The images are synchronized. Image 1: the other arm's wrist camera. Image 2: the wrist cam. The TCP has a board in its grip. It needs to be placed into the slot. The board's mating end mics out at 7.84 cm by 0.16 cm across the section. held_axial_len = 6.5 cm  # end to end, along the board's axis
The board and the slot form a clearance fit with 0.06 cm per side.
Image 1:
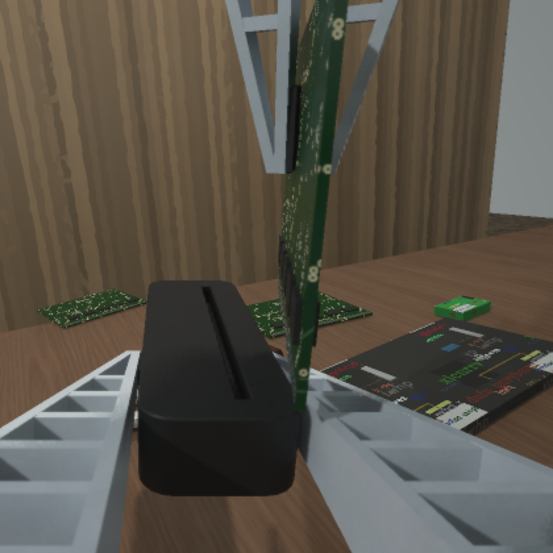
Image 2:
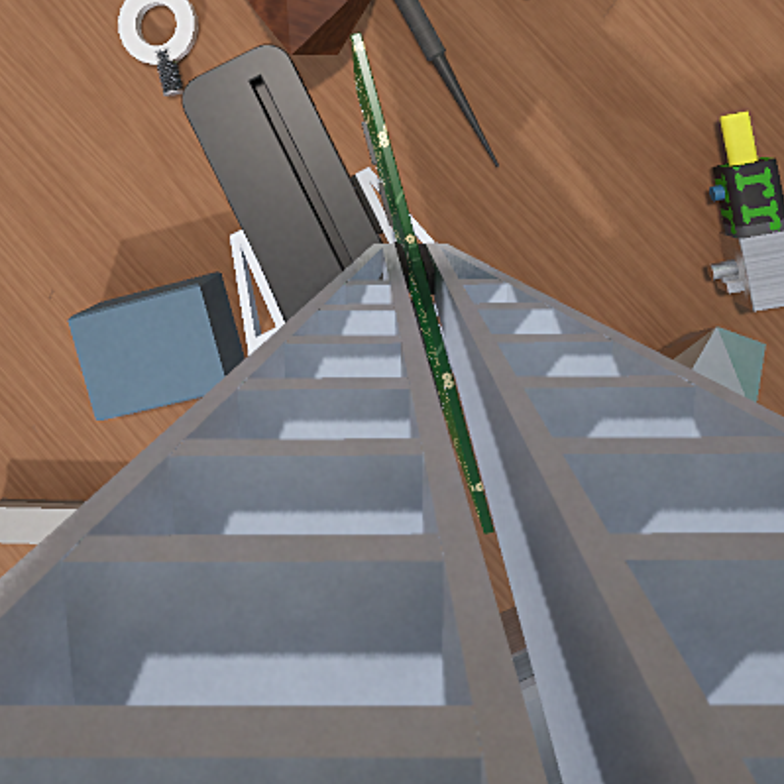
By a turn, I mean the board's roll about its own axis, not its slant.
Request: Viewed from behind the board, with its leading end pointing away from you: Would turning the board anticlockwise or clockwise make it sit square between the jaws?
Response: Clockwise

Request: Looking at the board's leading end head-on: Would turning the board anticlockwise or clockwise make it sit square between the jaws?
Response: Anticlockwise
